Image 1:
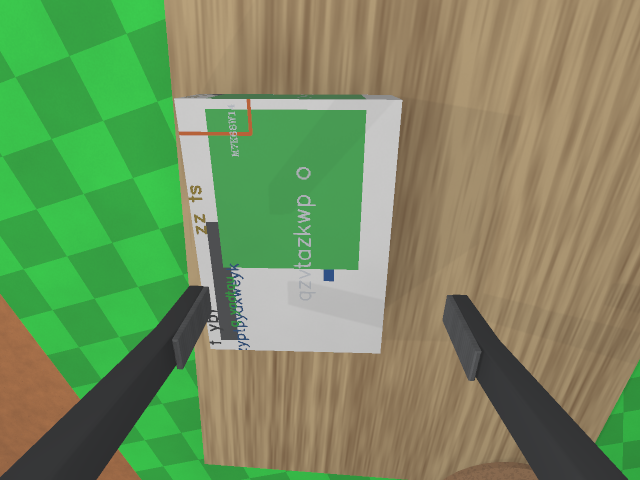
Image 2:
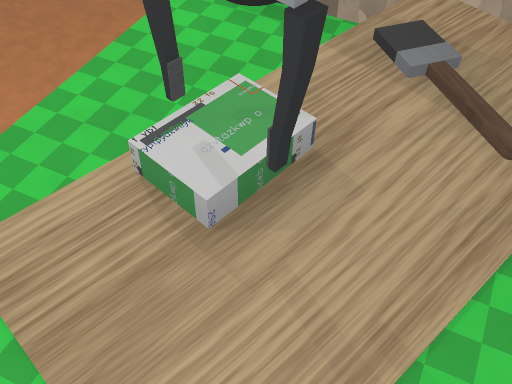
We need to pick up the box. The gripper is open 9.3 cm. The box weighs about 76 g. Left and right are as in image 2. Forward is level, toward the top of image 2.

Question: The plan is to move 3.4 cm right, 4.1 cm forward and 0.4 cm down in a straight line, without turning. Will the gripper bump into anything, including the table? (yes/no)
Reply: no
